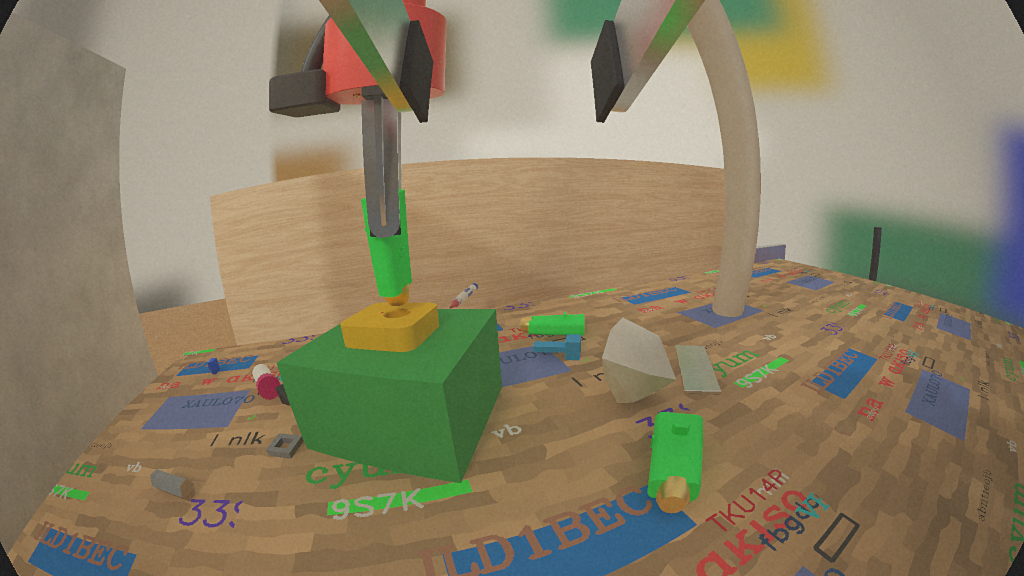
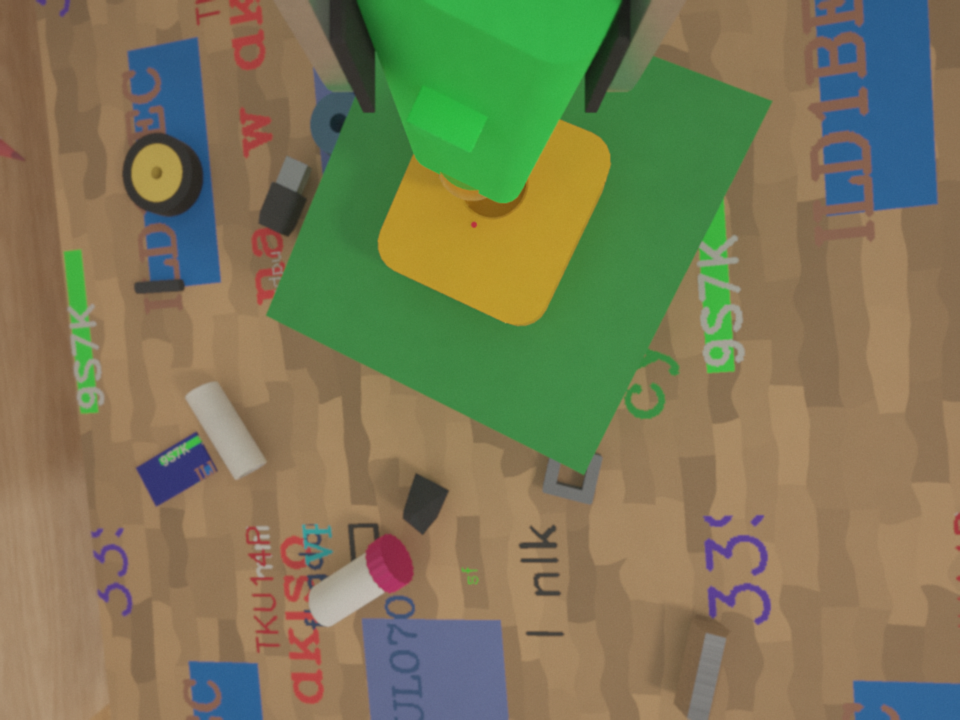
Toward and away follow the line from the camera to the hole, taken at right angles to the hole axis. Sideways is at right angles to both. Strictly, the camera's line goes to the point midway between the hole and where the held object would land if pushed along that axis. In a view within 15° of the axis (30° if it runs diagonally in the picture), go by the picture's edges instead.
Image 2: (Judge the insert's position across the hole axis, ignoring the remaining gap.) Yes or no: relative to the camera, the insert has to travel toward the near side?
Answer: Yes
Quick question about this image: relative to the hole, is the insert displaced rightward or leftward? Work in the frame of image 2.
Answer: It's displaced leftward.
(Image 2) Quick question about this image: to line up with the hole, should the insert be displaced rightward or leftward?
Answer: It should be displaced rightward.
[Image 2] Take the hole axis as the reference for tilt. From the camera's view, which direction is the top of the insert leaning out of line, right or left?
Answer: Right
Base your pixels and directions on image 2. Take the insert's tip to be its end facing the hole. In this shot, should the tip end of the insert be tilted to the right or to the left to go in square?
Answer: It should be tilted to the right.
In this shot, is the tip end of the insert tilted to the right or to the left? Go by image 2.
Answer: It's tilted to the left.
